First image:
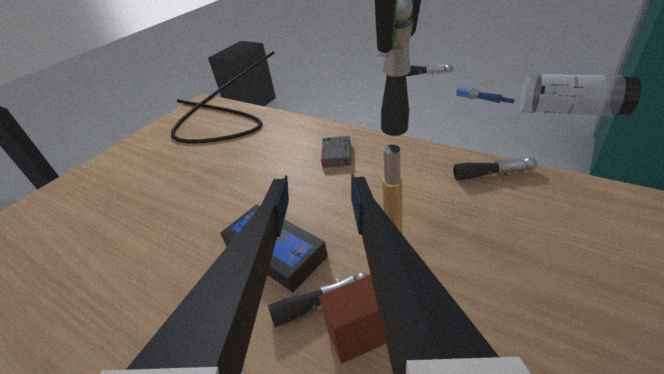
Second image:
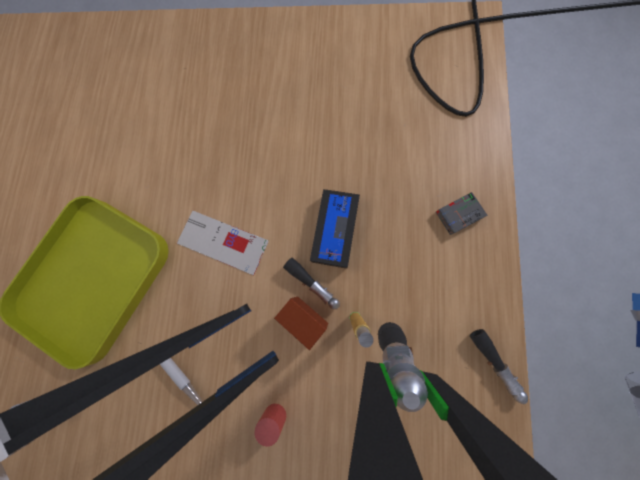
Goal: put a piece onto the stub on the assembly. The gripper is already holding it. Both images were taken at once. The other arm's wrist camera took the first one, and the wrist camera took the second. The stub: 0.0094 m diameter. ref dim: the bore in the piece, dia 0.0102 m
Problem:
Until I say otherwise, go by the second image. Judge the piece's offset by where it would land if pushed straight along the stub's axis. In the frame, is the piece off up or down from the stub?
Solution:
up
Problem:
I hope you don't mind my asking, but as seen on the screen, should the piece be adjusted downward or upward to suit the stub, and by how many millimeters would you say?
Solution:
Downward, 4 mm
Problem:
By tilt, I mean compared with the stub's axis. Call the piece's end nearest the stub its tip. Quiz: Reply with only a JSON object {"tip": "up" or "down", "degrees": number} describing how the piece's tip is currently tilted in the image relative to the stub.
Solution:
{"tip": "up", "degrees": 5}
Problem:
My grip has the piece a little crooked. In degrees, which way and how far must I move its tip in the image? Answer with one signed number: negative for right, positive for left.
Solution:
7°
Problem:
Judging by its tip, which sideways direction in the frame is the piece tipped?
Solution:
Right
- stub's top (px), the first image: (391, 149)
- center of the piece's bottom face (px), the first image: (394, 127)
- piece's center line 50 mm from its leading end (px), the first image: (397, 46)
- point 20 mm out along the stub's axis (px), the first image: (391, 117)
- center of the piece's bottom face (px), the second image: (390, 334)
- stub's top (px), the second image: (366, 339)
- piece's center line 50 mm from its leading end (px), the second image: (401, 368)
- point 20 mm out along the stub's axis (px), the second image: (369, 347)
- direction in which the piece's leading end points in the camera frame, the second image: [0.18, 0.07, 0.98]
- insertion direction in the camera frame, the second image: [0.06, 0.16, 0.99]
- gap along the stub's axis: 5 mm
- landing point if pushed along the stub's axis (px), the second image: (389, 333)
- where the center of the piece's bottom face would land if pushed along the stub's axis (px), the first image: (394, 134)
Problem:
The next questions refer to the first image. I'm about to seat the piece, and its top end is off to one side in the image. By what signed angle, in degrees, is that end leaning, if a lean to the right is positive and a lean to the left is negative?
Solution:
2°
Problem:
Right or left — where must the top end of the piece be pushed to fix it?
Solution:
It must be pushed to the left.
